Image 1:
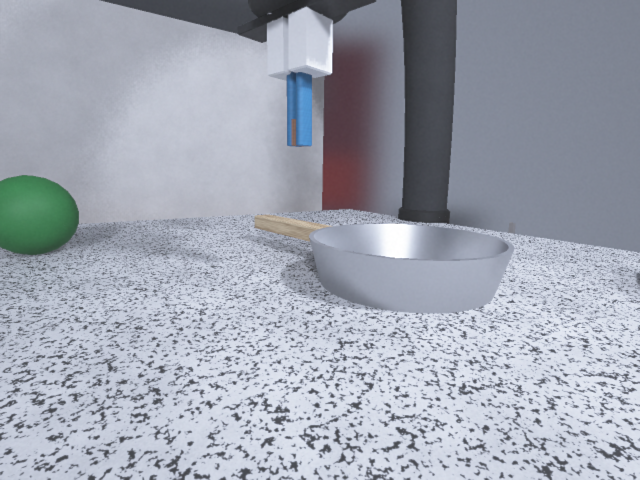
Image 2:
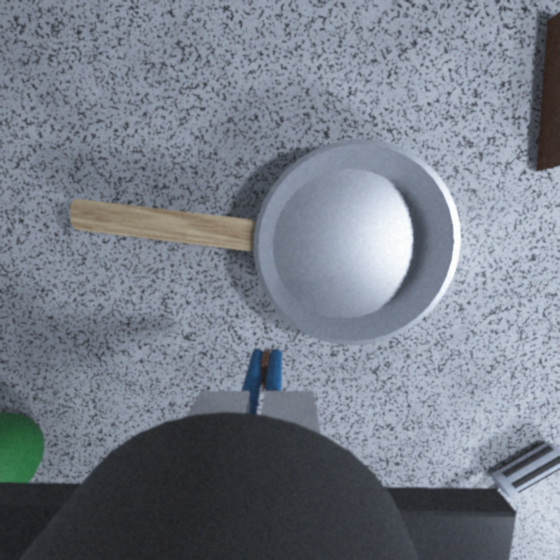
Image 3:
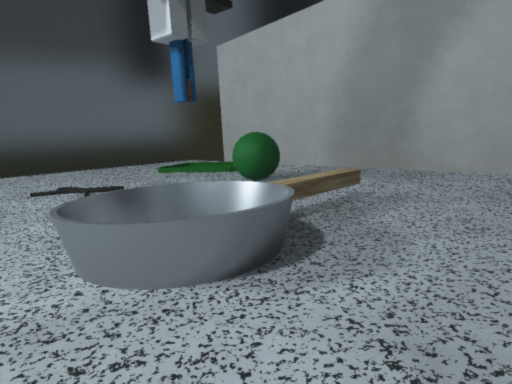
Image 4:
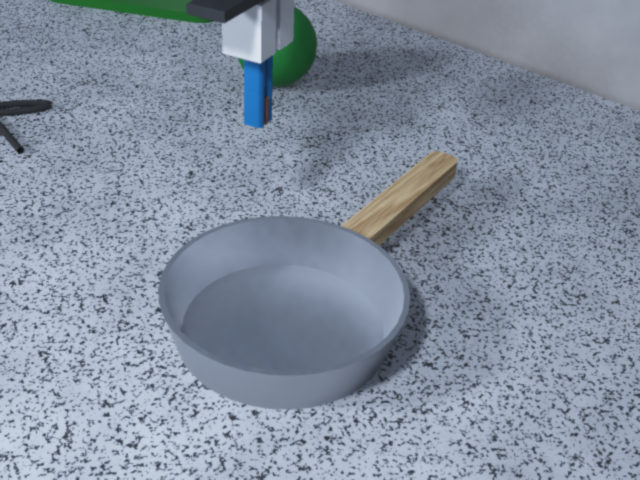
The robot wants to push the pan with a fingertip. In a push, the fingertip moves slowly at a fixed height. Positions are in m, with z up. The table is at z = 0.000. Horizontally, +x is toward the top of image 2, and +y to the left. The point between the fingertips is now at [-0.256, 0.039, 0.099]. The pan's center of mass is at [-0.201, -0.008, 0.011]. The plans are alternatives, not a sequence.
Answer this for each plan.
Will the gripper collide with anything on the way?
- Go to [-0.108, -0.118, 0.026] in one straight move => No.
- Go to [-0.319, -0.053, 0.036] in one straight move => No.
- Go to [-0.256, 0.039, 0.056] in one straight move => No.
